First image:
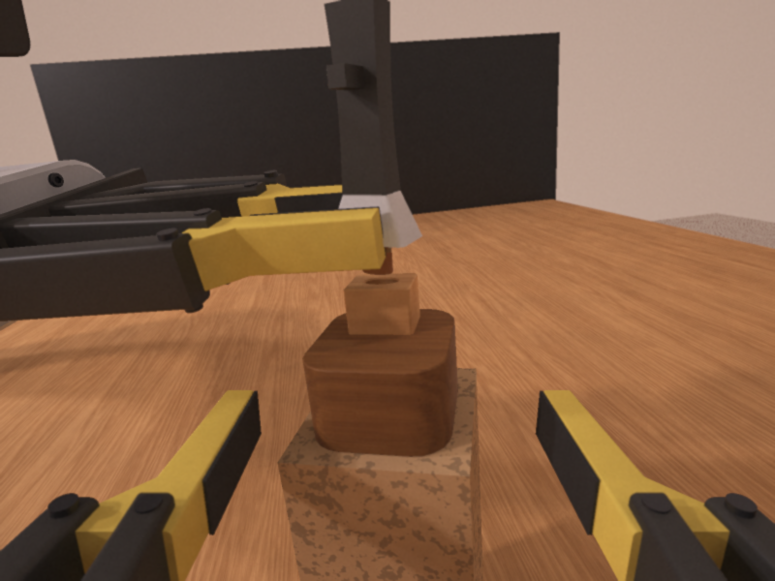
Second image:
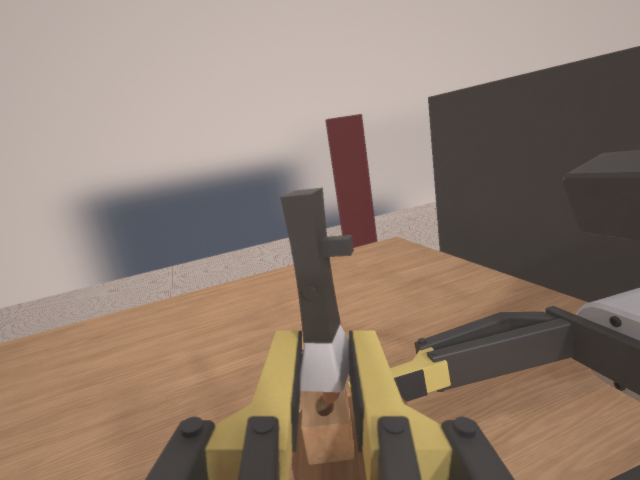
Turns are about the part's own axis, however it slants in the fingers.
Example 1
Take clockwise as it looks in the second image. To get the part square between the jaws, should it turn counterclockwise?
Yes

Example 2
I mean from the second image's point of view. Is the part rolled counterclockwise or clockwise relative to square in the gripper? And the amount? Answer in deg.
Clockwise, 14 deg

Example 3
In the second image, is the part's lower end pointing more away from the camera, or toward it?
Away

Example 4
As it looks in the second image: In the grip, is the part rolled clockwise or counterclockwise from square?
Clockwise
